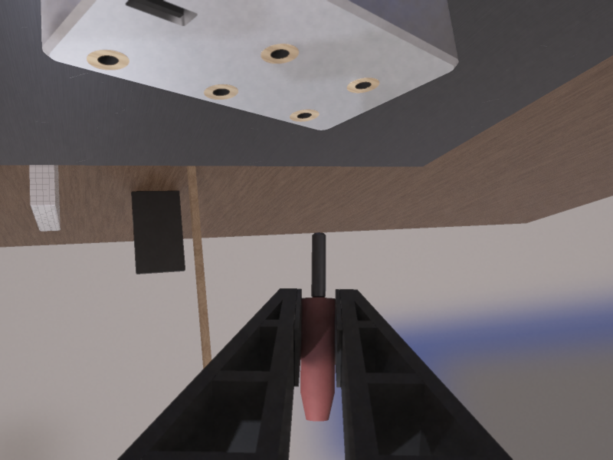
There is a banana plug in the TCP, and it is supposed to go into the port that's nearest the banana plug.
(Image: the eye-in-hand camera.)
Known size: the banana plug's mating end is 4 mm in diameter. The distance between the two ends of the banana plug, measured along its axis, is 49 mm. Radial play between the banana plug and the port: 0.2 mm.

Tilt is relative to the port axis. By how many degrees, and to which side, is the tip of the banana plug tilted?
8° to the right
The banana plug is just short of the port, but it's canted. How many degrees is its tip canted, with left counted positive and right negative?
-8°
